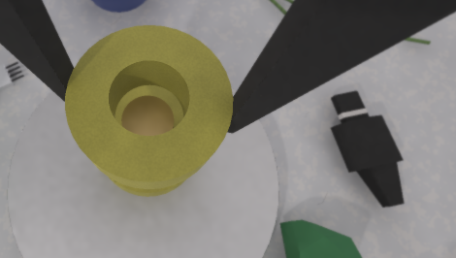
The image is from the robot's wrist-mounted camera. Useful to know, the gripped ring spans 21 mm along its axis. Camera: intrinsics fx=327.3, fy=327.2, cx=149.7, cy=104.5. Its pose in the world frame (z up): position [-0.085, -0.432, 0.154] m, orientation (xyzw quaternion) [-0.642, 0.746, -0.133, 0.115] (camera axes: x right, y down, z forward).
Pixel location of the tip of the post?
(147, 119)
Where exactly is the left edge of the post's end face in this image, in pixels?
(121, 120)
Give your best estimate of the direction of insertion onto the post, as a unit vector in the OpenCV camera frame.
[0.00, 0.35, 0.94]
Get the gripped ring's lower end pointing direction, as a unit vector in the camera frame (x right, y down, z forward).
[0.00, 0.35, 0.94]
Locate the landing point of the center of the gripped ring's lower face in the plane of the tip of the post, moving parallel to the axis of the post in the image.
(149, 124)
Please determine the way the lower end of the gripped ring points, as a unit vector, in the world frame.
[0.00, 0.00, -1.00]
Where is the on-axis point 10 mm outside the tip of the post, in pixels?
(147, 112)
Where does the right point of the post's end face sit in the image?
(174, 119)
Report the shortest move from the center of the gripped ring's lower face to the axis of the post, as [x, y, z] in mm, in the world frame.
[2.1, 0.4, 0.0]
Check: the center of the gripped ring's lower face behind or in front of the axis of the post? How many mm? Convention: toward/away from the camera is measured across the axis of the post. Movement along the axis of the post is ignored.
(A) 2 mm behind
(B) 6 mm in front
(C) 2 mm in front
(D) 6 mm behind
C
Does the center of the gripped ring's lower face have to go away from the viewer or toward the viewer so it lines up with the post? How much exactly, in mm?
away, 2 mm
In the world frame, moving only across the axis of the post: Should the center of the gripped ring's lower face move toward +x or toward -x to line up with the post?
+x
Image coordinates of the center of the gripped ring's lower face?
(149, 116)
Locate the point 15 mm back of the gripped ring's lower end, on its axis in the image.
(149, 102)
